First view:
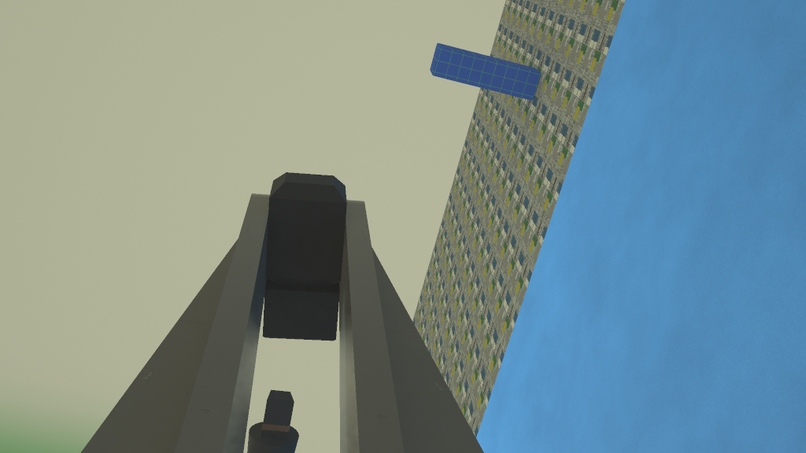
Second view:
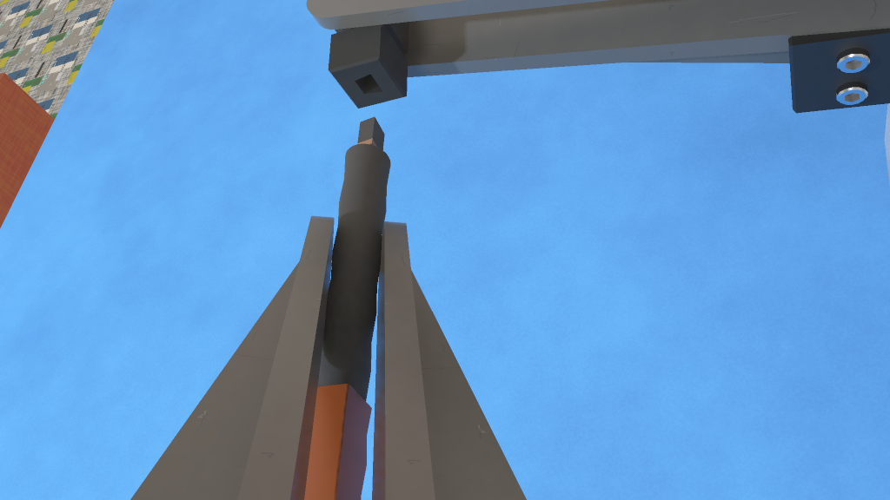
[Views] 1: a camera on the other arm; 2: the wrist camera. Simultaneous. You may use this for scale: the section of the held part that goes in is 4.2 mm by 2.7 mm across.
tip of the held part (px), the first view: (280, 395)
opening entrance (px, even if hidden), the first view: (300, 326)
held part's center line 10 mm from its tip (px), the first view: (271, 449)
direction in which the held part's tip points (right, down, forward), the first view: [0.20, -0.93, -0.30]
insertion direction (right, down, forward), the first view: [0.10, -0.95, -0.31]
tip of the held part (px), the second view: (371, 126)
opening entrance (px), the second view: (368, 85)
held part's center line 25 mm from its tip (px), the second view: (356, 257)
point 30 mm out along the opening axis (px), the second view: (359, 241)
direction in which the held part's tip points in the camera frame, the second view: [0.04, -0.83, 0.56]
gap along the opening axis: 0.011 m
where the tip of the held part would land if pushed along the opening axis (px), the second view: (374, 73)
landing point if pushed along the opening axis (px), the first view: (284, 332)

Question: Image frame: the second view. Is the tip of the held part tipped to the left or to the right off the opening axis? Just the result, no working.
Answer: right

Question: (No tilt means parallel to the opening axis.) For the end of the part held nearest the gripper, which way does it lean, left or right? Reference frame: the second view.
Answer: left

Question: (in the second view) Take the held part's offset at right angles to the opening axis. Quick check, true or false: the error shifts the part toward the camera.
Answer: True

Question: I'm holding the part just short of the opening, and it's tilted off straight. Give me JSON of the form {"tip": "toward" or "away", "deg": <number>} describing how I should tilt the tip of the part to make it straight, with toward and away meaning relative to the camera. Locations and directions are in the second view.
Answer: {"tip": "toward", "deg": 5}

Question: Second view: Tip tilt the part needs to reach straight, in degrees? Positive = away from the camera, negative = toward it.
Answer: -5°

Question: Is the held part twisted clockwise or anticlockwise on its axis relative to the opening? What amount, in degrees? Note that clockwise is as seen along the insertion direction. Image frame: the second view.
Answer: 3° clockwise

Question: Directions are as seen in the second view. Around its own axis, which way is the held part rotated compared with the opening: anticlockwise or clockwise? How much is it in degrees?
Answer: 3° clockwise

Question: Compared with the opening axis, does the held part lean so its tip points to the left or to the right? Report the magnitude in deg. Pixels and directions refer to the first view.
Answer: 6° right

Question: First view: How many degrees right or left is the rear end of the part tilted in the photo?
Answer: 6° left.
